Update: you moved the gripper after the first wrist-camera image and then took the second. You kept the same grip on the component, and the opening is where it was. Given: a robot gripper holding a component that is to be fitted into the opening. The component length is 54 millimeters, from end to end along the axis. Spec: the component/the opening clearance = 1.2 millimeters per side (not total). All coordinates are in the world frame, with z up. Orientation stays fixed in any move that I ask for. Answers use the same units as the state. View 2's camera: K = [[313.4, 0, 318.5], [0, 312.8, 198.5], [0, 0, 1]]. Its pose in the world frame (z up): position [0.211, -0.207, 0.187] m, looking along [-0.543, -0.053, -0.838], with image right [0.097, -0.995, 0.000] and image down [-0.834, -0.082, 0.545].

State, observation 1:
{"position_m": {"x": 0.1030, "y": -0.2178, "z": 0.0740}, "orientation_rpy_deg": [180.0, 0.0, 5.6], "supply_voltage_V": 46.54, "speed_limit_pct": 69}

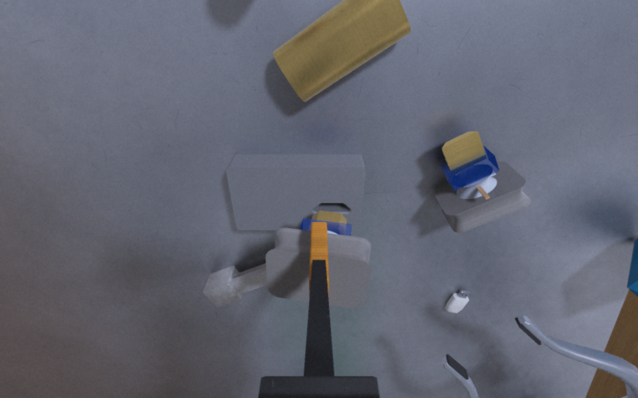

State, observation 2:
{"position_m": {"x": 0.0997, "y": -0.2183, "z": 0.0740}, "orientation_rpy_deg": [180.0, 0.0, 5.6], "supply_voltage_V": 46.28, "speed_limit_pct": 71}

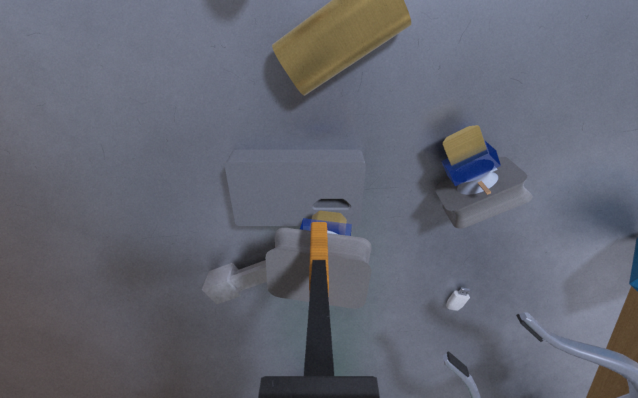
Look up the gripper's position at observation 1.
{"x": 0.1030, "y": -0.2178, "z": 0.0740}
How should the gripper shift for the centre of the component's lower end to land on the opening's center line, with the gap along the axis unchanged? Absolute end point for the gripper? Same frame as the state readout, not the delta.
{"x": 0.0987, "y": -0.2199, "z": 0.0740}
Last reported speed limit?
71%
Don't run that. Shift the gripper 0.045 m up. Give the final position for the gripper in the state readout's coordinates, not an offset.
{"x": 0.0997, "y": -0.2183, "z": 0.1190}
